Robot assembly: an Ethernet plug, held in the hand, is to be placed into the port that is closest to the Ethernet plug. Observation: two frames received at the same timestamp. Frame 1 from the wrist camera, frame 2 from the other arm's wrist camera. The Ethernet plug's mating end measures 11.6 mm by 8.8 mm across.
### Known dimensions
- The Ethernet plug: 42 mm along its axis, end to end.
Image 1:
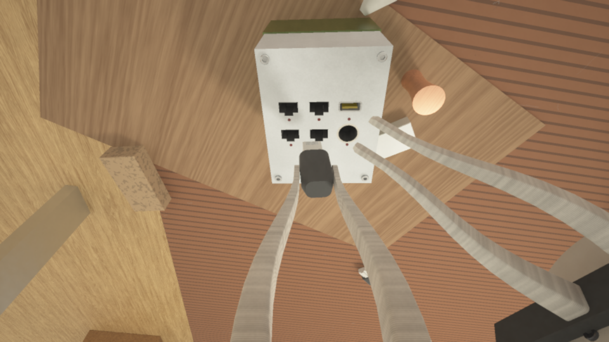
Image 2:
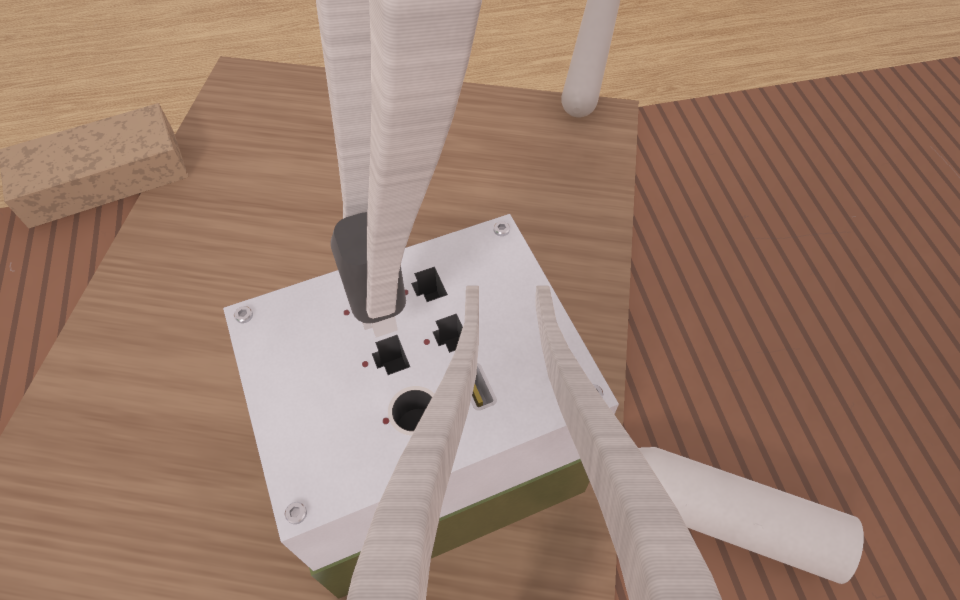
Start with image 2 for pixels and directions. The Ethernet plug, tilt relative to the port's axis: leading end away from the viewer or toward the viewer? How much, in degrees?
6° away
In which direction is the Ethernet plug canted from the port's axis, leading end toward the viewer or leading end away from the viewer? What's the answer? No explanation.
away
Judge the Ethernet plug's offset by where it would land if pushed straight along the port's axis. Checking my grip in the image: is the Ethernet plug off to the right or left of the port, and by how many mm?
Left, 0.7 mm
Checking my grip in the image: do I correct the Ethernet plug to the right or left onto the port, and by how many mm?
Right, 0.7 mm
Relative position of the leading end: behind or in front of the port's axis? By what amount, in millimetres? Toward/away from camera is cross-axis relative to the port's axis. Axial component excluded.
5.0 mm behind
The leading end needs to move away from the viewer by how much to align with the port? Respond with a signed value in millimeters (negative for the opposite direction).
-5.0
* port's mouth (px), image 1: [318, 133]
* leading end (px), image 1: [311, 145]
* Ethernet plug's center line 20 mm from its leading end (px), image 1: [314, 164]
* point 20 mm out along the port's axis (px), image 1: [319, 150]
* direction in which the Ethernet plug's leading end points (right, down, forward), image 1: [-0.07, -0.62, 0.78]
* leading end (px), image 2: [380, 317]
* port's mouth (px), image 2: [392, 354]
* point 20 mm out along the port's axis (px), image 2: [384, 320]
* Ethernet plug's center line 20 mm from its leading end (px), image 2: [372, 284]
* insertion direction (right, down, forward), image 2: [0.00, 0.54, 0.84]
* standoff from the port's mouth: 14.3 mm
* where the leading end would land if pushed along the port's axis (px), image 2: [386, 341]
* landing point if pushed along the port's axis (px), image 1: [311, 134]
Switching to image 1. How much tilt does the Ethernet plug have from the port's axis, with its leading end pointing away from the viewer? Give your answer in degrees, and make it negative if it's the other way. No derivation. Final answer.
0
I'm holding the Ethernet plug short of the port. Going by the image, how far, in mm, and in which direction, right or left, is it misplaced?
5.0 mm, left
